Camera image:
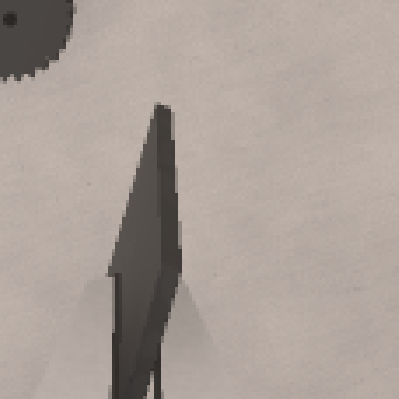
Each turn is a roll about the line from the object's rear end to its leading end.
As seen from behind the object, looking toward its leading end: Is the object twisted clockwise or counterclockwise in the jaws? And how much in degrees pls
Clockwise, 15.9°
